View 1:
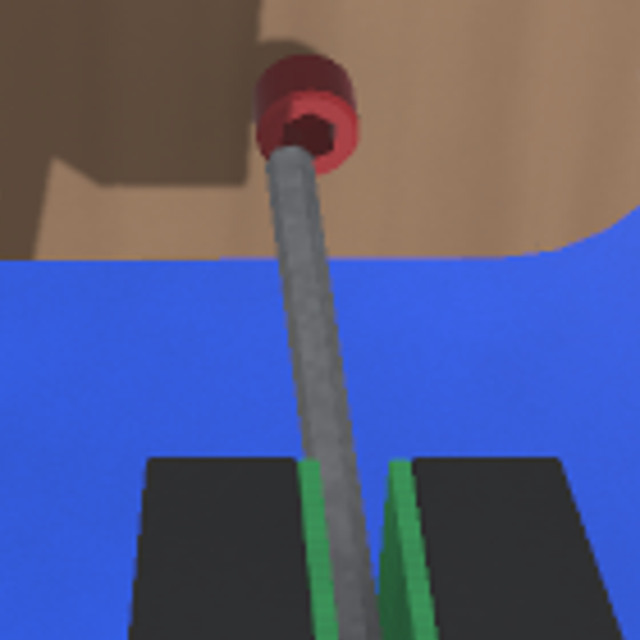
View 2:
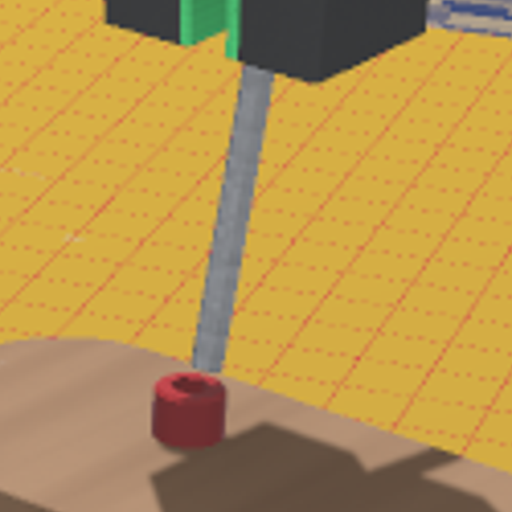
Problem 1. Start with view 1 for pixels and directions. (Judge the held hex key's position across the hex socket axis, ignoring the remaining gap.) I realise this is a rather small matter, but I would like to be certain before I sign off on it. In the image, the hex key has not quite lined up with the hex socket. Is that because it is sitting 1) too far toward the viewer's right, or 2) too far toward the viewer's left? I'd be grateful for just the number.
2
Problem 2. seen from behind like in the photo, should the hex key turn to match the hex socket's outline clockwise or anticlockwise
anticlockwise
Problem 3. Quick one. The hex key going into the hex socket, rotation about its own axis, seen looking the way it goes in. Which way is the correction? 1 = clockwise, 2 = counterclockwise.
2
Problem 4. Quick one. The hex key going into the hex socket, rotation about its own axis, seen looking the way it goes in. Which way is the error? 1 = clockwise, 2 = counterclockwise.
1
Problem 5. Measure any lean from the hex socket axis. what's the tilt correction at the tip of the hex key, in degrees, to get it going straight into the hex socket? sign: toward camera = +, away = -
-17.0°
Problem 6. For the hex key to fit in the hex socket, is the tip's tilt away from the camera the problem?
No
